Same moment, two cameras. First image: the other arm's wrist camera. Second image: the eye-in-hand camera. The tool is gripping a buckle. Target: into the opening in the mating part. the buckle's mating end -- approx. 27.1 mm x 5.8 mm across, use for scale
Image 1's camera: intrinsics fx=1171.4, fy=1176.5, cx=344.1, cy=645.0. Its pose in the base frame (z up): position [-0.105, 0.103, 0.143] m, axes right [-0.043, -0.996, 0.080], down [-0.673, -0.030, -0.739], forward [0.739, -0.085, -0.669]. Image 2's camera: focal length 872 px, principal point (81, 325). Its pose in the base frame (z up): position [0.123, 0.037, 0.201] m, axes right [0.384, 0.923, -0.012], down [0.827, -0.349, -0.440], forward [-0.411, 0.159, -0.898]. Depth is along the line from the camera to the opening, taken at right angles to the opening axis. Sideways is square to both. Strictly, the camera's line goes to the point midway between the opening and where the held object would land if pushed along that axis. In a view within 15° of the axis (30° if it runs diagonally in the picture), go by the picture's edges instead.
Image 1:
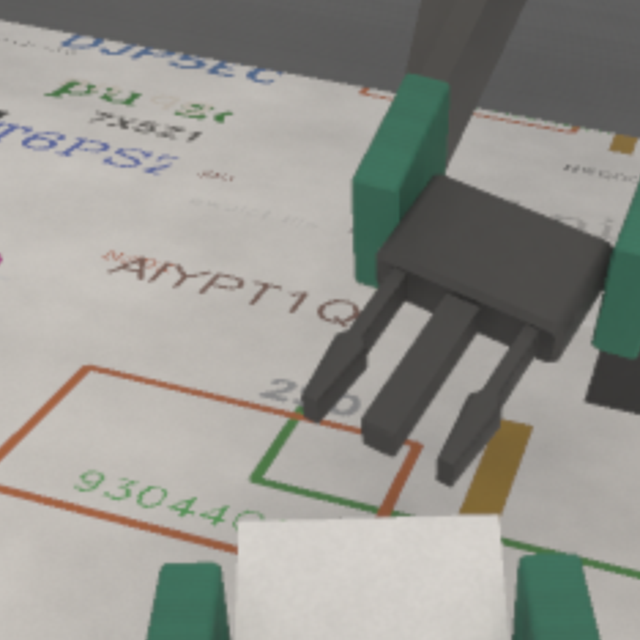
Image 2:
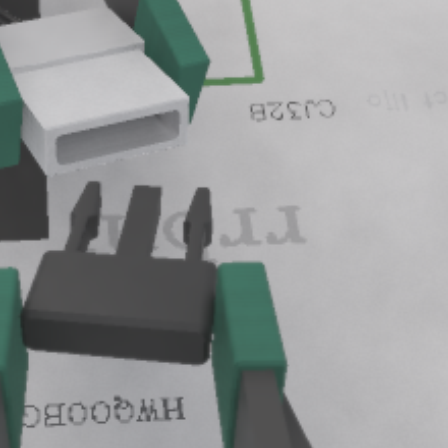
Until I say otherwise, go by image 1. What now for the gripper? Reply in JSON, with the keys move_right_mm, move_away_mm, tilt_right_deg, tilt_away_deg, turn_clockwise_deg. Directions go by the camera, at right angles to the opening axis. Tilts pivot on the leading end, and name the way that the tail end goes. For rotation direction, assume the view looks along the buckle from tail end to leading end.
{"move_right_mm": -1.3, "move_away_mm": -3.8, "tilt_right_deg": -31, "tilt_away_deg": 2, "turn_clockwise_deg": 0}

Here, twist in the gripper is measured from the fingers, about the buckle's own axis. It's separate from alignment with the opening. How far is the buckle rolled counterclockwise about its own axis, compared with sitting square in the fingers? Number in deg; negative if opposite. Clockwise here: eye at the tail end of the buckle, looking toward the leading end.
0

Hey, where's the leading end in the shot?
(376, 440)

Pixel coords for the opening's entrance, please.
(369, 539)

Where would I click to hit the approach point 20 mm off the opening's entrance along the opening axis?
(366, 414)

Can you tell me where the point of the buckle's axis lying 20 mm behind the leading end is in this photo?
(444, 339)

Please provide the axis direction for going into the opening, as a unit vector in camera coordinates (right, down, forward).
[0.01, 0.90, -0.44]

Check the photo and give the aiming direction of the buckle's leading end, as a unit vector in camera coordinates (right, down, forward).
[-0.51, 0.79, -0.33]

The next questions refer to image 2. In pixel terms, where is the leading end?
(148, 197)

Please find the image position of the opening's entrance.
(119, 137)

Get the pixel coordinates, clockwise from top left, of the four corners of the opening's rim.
(55, 136), (180, 108), (179, 138), (57, 166)

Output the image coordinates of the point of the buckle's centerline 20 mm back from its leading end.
(134, 253)

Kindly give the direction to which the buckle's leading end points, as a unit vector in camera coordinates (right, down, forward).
[0.18, -0.63, 0.76]

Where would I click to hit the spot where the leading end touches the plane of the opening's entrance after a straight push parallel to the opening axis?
(113, 154)

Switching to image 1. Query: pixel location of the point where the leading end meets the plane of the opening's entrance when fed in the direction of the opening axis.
(379, 554)
